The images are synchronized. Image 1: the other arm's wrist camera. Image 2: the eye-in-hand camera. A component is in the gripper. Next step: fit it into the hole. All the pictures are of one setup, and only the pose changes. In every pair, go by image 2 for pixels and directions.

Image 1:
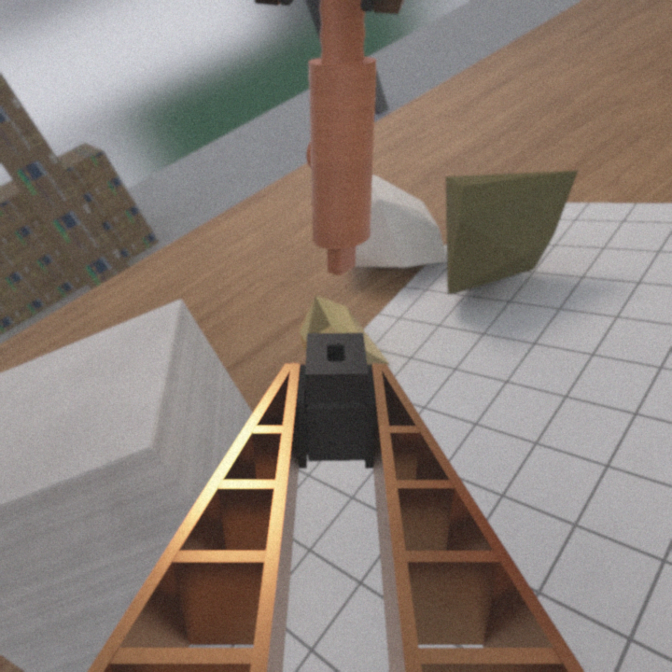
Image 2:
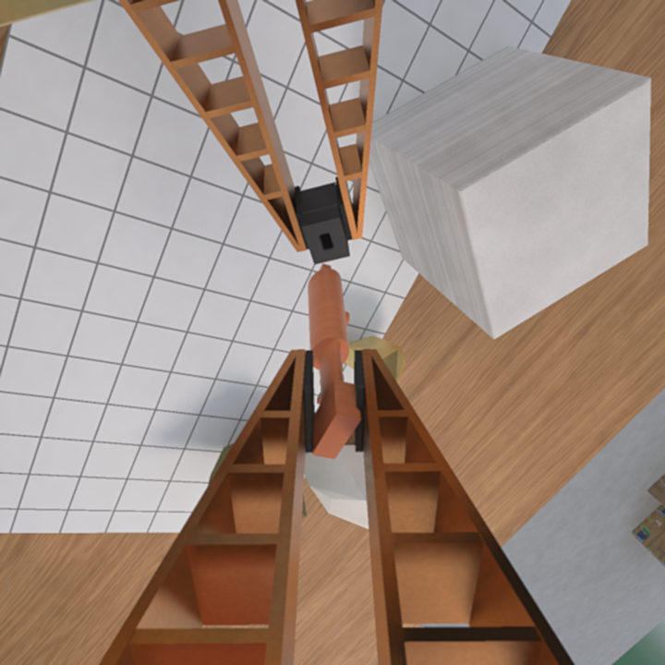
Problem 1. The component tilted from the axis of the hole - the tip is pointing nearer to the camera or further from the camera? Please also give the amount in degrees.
0°

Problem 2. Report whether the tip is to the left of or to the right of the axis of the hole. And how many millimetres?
left, 1.6 mm

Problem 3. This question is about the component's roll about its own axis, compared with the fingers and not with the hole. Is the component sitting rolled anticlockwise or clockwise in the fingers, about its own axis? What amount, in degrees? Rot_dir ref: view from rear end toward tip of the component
clockwise, 22°

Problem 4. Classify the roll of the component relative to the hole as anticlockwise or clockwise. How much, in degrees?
clockwise, 35°

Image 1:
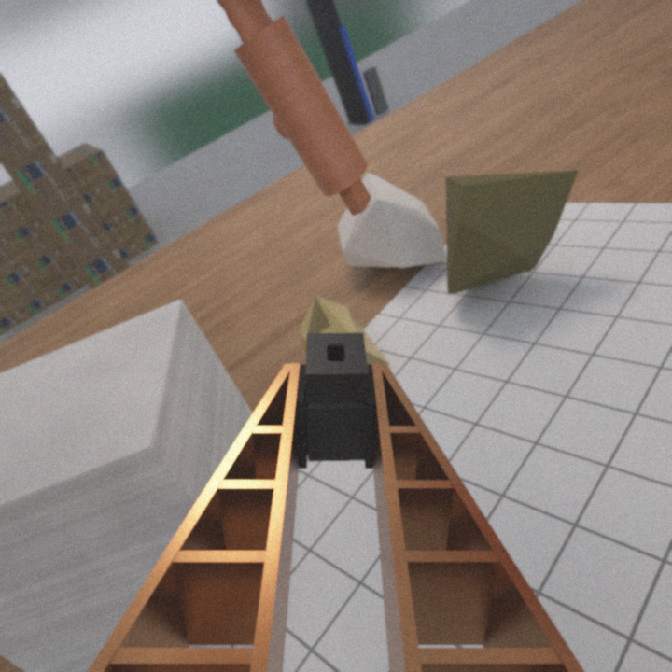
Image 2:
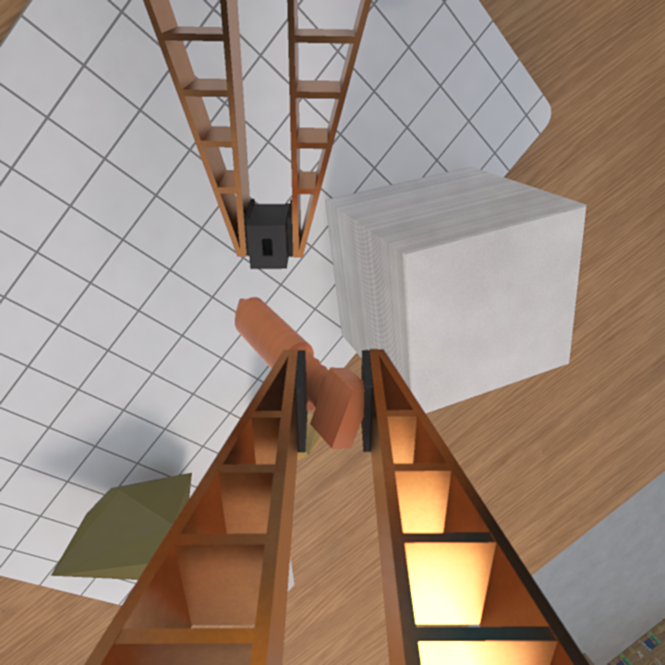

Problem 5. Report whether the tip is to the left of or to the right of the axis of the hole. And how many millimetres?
left, 2.6 mm

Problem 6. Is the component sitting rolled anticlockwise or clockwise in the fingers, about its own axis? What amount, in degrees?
clockwise, 22°

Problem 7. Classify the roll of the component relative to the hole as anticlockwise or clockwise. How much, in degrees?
clockwise, 22°

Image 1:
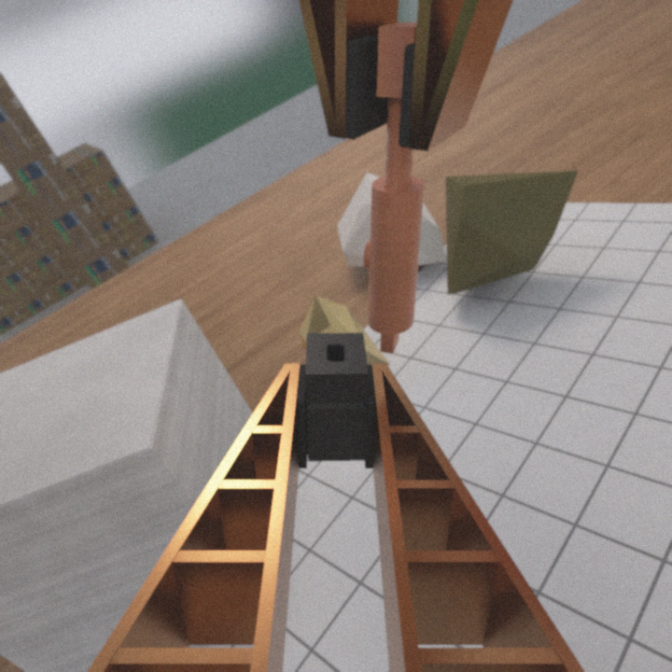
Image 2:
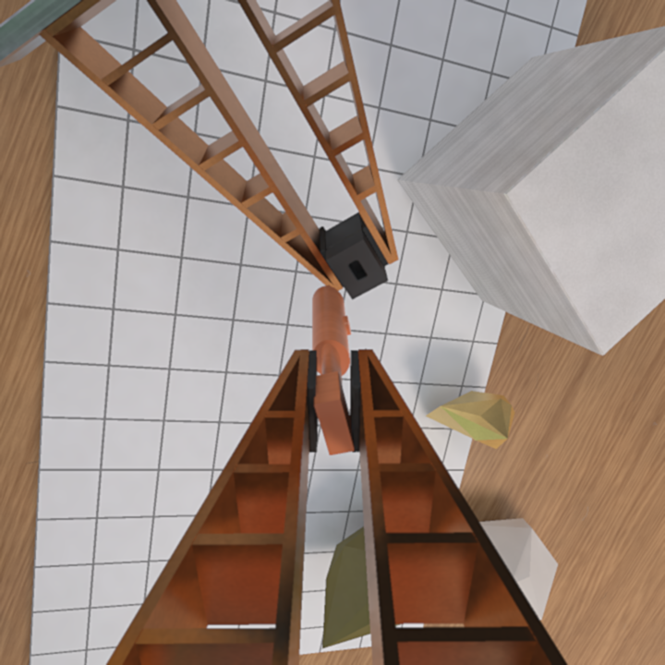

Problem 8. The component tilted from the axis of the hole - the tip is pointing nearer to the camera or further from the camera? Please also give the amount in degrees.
nearer, 1°

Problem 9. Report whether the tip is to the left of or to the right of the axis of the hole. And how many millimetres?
left, 9.0 mm

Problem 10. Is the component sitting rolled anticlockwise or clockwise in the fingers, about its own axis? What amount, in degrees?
anticlockwise, 12°

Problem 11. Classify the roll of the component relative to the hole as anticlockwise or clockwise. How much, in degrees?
clockwise, 19°

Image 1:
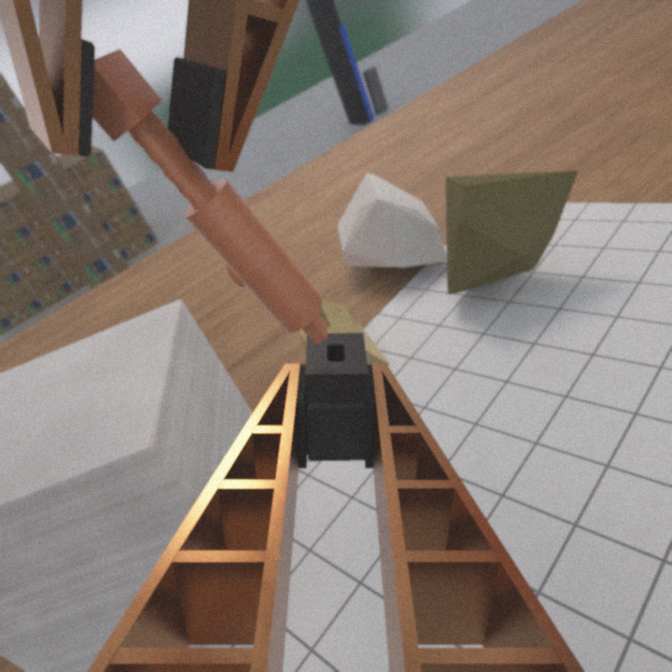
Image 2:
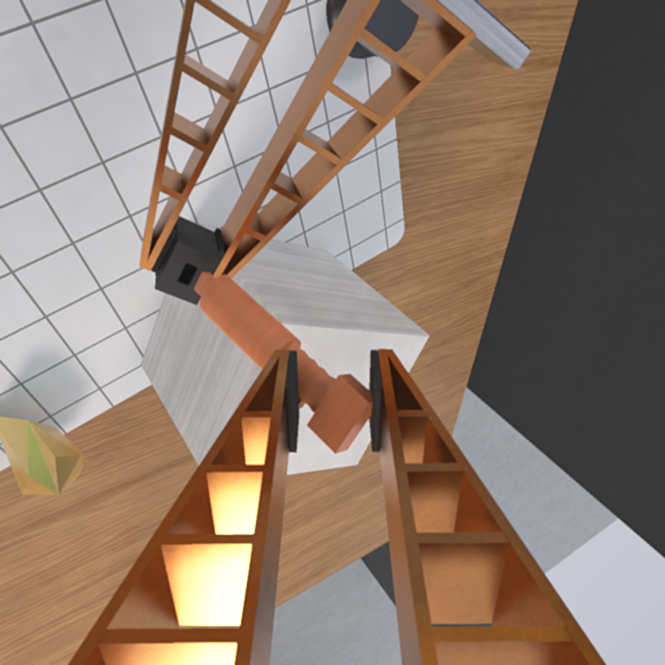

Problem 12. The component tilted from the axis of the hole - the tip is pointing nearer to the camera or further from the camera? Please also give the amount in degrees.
nearer, 19°

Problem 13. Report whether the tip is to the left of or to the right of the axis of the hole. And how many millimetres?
right, 3.4 mm

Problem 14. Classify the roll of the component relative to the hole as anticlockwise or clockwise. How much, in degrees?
0°

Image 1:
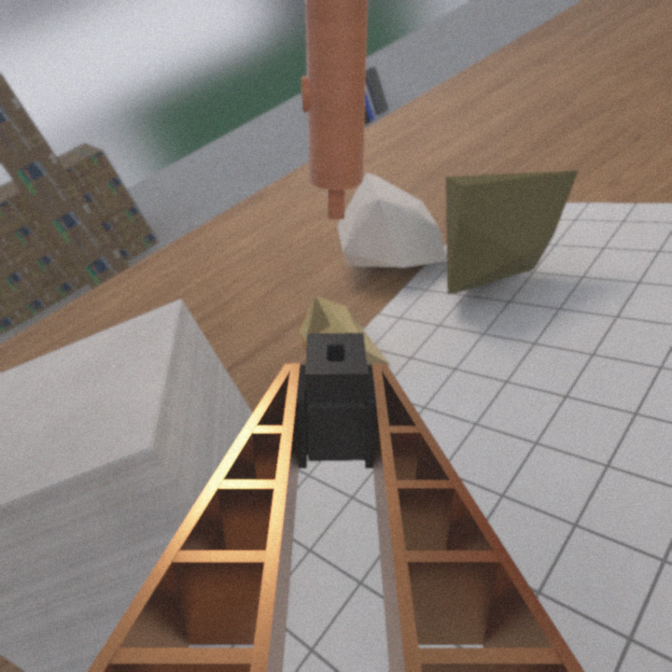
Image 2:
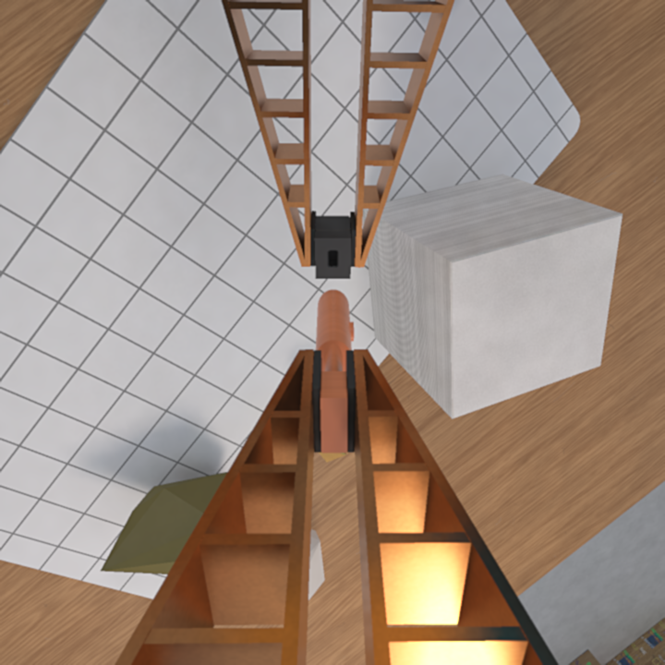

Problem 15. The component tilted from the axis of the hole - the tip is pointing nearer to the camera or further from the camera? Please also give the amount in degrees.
0°

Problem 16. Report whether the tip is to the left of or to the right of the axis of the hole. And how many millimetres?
0.0 mm

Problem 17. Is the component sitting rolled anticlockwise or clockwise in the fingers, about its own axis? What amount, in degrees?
0°

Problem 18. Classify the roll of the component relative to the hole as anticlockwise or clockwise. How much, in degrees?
0°

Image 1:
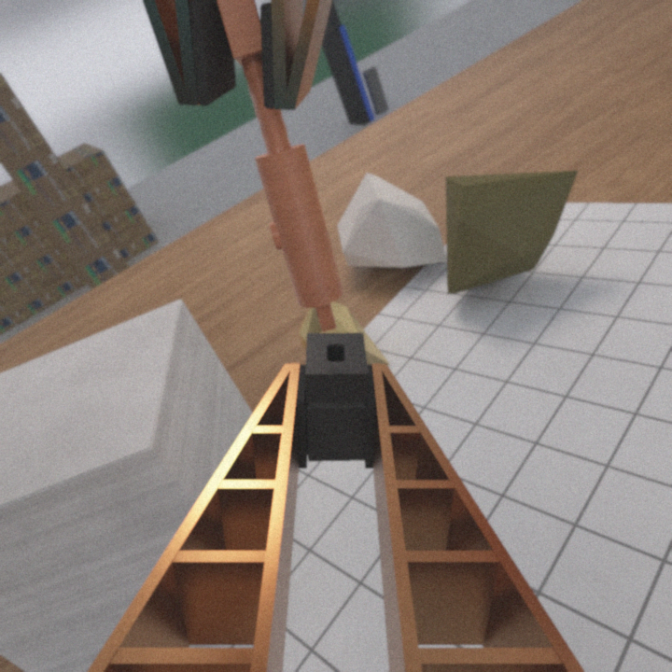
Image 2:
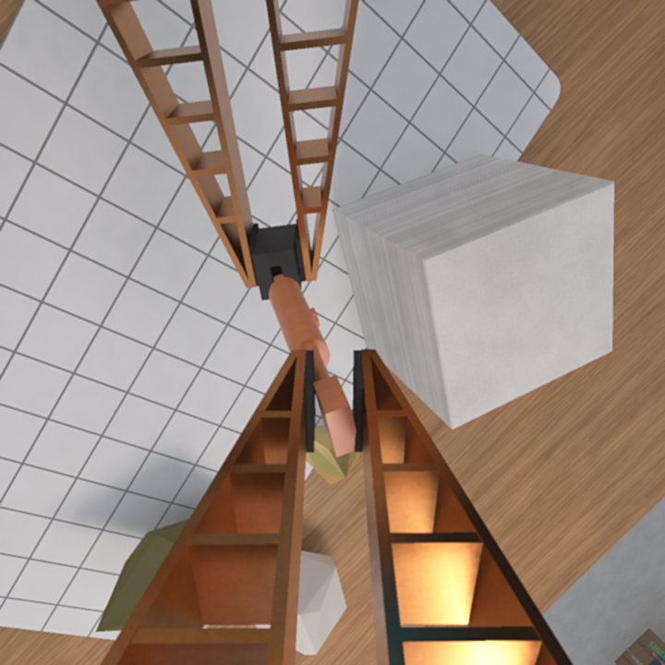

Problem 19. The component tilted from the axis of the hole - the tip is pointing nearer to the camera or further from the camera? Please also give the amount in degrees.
nearer, 6°

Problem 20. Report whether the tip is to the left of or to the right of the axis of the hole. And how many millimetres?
right, 1.2 mm

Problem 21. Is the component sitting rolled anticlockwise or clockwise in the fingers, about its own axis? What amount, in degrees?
anticlockwise, 10°

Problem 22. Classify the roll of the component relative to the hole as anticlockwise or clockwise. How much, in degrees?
anticlockwise, 4°
